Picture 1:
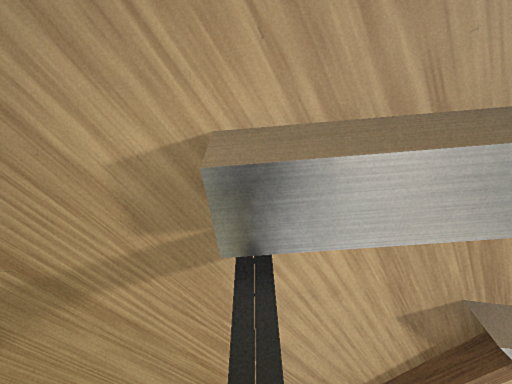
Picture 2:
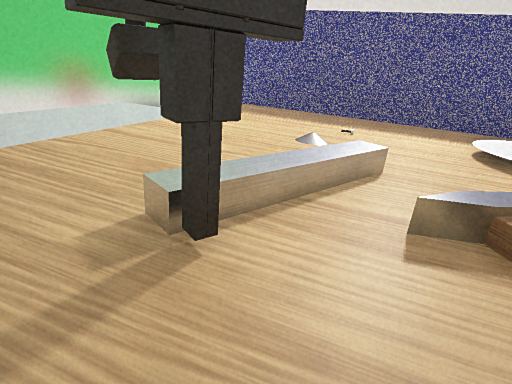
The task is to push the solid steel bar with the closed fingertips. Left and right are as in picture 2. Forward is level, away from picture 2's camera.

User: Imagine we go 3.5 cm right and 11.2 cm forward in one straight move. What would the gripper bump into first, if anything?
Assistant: The solid steel bar
